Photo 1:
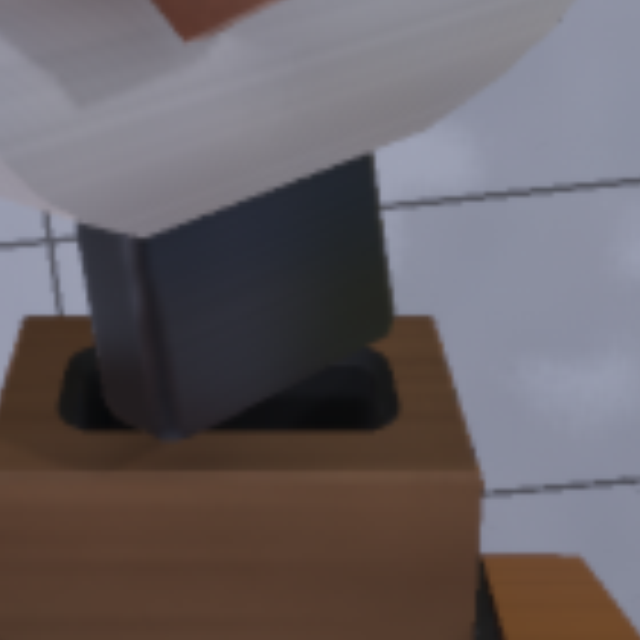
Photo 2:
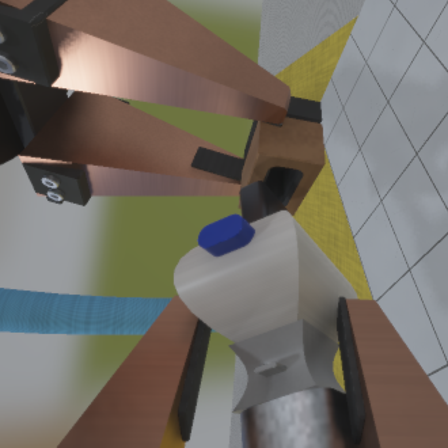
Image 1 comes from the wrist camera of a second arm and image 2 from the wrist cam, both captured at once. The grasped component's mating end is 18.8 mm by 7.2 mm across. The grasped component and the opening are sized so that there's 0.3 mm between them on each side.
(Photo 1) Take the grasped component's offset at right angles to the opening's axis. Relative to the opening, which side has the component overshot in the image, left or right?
Right
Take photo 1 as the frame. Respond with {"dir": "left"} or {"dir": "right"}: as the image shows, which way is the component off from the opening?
{"dir": "right"}
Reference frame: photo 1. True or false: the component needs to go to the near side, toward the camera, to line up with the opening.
False
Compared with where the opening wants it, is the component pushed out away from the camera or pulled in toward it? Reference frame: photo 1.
Pulled in
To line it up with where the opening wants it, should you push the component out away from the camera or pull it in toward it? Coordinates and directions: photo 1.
Push out
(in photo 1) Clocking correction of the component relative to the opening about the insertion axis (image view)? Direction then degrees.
CW 39 deg
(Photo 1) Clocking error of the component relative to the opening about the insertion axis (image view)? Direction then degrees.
CCW 39 deg
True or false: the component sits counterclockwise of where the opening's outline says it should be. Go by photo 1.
True.
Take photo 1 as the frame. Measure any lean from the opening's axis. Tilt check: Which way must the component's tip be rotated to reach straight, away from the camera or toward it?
The tip must be rotated 9° away from the camera.
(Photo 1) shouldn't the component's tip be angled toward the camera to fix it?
no
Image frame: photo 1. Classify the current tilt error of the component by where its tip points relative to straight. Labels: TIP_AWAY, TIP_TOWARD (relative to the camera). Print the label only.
TIP_TOWARD
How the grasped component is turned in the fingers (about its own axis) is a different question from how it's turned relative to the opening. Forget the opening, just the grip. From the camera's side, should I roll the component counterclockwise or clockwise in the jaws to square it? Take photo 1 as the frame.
clockwise
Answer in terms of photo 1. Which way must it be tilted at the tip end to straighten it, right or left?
left
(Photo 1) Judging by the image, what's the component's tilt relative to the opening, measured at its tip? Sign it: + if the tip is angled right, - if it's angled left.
9°
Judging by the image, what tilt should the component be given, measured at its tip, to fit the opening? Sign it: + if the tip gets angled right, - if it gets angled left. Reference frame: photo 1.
-9°
